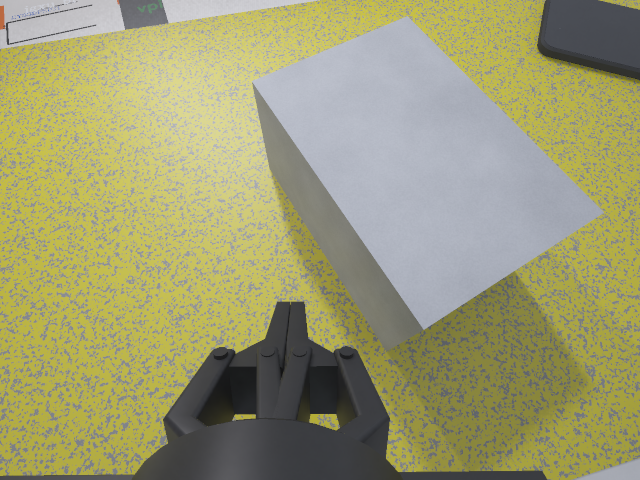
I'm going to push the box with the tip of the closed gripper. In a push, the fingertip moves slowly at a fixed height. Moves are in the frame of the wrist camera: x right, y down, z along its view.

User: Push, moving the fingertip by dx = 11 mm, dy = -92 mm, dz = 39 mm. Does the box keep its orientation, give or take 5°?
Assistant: No

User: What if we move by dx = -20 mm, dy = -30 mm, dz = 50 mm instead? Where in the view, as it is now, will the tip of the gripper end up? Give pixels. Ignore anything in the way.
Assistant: (263, 247)

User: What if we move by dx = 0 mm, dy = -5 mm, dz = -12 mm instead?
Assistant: (288, 316)

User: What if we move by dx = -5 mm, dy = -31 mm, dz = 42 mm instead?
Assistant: (288, 246)

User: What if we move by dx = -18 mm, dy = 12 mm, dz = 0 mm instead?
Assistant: (248, 351)
